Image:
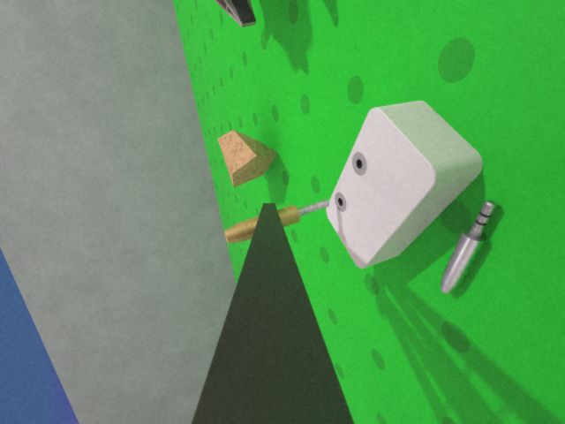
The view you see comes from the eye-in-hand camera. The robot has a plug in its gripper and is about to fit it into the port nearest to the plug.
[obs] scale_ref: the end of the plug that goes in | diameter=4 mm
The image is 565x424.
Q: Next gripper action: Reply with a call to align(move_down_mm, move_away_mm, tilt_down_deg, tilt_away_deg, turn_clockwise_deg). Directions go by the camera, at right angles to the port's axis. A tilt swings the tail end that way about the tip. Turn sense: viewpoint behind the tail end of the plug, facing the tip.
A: align(1.5, -2.3, -3, -3, 0)
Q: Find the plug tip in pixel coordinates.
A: [327, 202]
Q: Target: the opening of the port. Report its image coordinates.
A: [340, 202]
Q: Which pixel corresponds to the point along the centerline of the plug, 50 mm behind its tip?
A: [232, 235]
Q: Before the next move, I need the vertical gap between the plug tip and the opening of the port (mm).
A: 5.7 mm
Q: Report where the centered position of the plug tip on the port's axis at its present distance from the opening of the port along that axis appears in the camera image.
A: [330, 204]
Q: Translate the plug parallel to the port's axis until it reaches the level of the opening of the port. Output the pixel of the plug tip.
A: [337, 199]
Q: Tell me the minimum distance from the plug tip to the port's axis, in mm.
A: 2.7 mm
